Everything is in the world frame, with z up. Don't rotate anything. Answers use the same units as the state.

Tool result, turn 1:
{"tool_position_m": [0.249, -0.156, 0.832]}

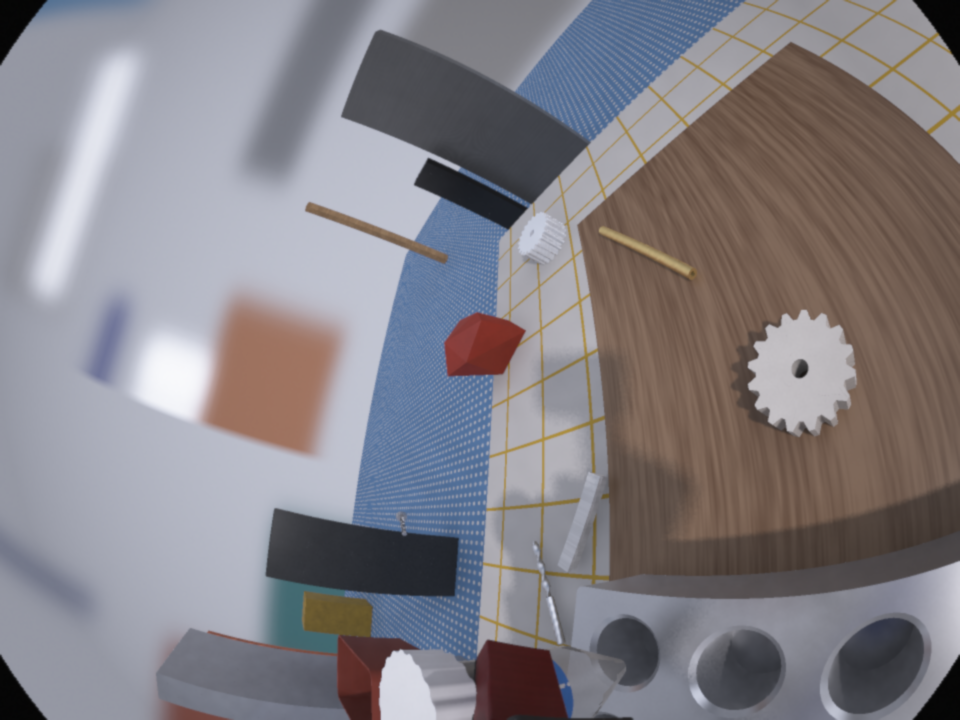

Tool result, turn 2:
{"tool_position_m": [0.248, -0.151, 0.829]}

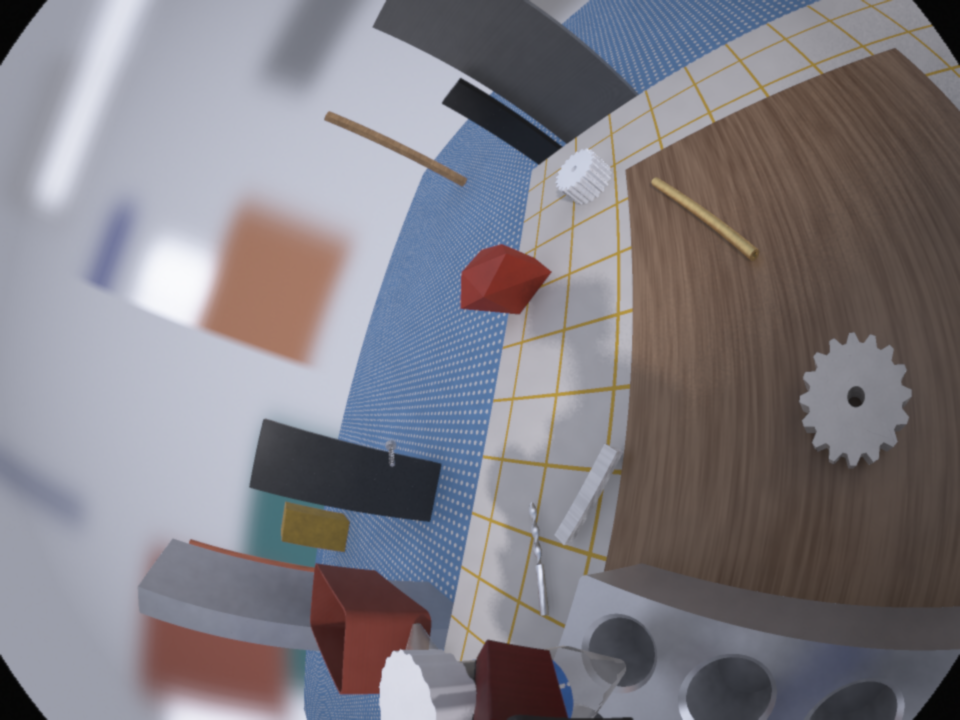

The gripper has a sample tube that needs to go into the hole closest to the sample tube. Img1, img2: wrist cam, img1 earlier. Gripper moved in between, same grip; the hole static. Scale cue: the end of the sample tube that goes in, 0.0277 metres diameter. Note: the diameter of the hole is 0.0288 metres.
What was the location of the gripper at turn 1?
[0.249, -0.156, 0.832]
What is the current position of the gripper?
[0.248, -0.151, 0.829]
